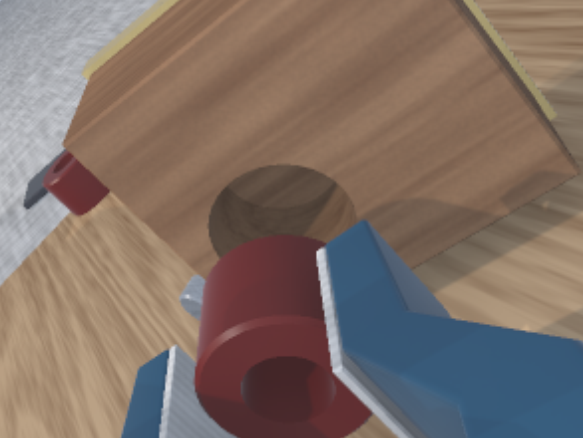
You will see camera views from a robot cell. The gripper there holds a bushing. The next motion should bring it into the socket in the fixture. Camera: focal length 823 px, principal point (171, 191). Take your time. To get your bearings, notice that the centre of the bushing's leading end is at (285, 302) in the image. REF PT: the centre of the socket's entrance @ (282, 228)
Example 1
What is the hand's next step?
It's lined up and straight, so guide it straight in.
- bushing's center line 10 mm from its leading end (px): (286, 350)
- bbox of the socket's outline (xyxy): [208, 164, 357, 285]
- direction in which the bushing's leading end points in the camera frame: [0.10, -0.54, 0.83]
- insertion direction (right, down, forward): [0.09, -0.54, 0.84]
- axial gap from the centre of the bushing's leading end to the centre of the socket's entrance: 18.8 mm
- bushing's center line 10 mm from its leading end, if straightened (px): (287, 350)
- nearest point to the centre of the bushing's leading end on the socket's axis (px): (285, 302)
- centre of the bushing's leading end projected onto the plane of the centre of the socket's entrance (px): (282, 228)
